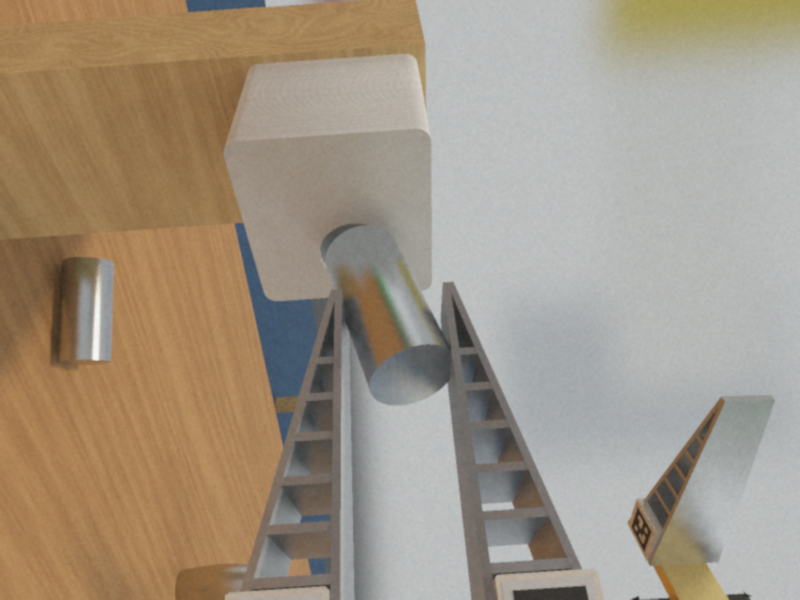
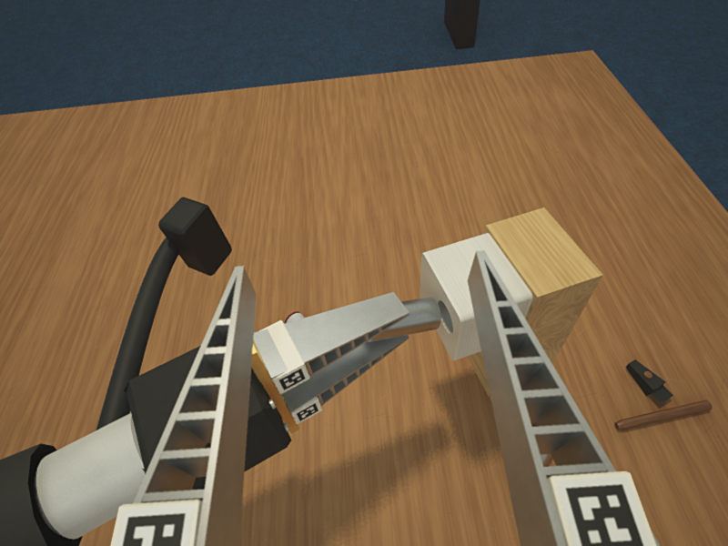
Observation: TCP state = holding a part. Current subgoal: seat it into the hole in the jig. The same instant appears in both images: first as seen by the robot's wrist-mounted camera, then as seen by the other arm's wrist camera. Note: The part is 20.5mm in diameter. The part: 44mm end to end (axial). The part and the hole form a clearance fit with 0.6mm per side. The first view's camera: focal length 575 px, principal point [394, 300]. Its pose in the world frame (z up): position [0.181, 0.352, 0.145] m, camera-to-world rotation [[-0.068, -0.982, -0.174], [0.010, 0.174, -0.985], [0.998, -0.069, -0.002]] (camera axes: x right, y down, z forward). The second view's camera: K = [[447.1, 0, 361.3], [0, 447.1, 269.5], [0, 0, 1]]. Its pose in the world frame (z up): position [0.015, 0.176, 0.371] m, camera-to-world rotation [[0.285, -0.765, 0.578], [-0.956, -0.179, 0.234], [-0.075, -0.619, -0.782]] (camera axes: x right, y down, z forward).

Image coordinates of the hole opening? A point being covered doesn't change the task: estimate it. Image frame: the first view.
[357, 253]

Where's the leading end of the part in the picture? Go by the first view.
[361, 255]

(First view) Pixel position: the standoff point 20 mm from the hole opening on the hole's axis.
[357, 302]

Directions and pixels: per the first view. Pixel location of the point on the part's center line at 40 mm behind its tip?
[407, 363]

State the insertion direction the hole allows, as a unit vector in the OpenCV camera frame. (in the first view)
[-0.05, -0.71, 0.71]

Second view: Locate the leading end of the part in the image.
[432, 313]

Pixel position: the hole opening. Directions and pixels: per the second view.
[445, 317]

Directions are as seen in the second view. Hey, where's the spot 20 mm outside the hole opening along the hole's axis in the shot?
[415, 327]

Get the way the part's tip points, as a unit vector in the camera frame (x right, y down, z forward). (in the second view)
[0.93, -0.12, 0.34]

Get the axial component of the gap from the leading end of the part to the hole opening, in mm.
6.6 mm

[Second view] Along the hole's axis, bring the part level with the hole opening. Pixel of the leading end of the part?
[442, 309]

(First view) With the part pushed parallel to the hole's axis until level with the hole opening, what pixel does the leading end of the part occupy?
[361, 240]

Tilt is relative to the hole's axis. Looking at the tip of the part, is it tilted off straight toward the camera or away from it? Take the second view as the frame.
Away

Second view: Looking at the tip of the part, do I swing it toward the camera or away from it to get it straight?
Toward

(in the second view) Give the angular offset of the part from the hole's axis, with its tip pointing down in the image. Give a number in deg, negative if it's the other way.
+7

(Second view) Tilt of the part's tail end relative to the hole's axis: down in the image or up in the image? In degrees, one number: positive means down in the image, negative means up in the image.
-7

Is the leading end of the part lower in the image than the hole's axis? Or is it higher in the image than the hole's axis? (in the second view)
Higher

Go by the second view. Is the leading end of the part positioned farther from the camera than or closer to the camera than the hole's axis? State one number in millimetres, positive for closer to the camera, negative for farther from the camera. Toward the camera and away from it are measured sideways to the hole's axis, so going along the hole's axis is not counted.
-0.8

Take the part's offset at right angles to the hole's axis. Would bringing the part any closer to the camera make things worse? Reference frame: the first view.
Yes
